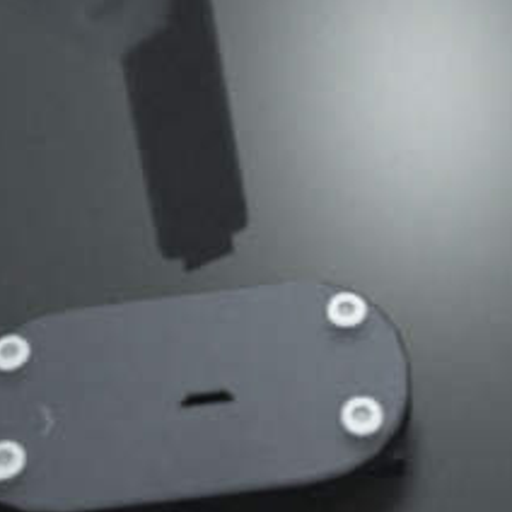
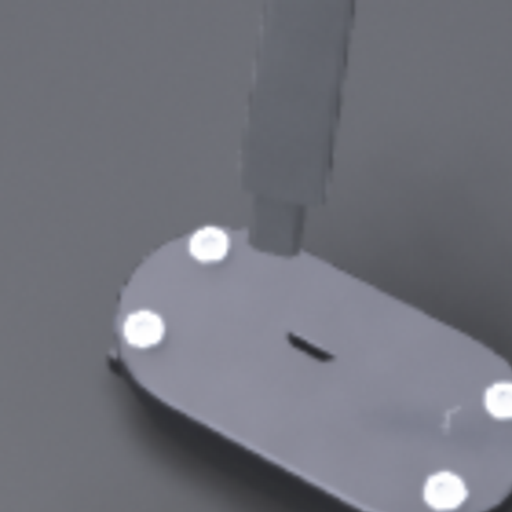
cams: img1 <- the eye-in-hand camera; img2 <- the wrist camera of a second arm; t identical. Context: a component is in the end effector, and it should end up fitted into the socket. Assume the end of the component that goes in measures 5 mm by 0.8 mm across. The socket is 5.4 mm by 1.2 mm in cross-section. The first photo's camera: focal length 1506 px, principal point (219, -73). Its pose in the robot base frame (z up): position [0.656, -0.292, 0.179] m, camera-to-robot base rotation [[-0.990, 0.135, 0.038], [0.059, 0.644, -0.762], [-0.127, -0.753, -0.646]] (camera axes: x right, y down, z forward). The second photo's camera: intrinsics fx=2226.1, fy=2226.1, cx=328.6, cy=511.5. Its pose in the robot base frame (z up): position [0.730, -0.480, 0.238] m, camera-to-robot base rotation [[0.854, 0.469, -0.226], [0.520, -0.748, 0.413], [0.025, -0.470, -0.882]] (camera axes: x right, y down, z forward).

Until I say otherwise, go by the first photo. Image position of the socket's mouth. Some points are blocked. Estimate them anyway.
(206, 397)
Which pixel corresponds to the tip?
(208, 259)
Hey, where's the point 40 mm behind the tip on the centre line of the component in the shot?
(171, 60)
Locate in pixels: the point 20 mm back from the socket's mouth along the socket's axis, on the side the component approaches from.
(177, 276)
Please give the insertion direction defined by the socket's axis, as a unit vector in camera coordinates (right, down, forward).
[0.13, 0.75, 0.65]
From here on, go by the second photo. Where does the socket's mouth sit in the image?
(309, 347)
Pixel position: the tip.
(272, 251)
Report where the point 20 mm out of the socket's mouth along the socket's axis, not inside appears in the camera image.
(313, 232)
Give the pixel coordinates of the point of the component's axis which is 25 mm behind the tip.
(306, 25)
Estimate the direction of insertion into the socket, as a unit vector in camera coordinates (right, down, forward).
[-0.02, 0.47, 0.88]
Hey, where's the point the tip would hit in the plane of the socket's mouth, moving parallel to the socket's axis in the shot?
(271, 355)
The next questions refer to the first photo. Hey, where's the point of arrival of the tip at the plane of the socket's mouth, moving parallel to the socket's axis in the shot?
(232, 369)
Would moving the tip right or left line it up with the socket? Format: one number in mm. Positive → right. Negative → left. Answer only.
-3
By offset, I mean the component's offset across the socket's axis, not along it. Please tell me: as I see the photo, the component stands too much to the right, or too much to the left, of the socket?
Too much to the right
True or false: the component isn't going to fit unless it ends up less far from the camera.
True
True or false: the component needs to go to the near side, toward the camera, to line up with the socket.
True
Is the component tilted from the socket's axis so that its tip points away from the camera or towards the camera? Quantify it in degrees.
Away, 17.2°
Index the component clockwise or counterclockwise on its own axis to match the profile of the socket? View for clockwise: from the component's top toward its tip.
Clockwise
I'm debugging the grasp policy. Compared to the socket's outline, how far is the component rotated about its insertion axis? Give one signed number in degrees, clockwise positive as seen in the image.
-18.9°
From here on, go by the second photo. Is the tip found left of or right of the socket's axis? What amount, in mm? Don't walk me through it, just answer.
Left, 4 mm
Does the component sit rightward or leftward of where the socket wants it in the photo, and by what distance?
Leftward, 4 mm
